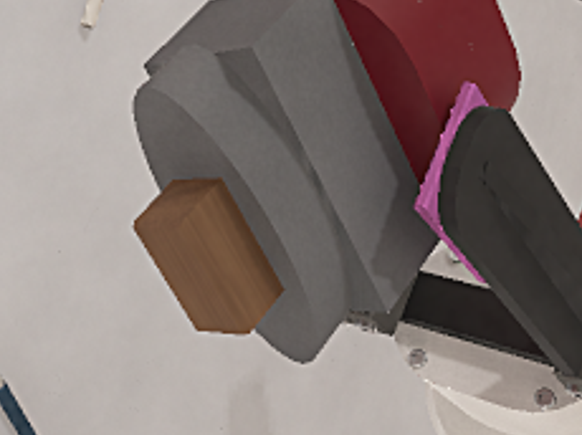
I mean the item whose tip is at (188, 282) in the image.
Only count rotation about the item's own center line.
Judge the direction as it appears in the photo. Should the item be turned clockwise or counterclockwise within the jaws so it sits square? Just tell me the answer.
Clockwise
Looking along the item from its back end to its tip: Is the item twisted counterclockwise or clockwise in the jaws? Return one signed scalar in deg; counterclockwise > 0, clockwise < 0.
-16
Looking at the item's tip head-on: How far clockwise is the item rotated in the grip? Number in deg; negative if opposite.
-16
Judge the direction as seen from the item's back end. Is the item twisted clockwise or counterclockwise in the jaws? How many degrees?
16° clockwise
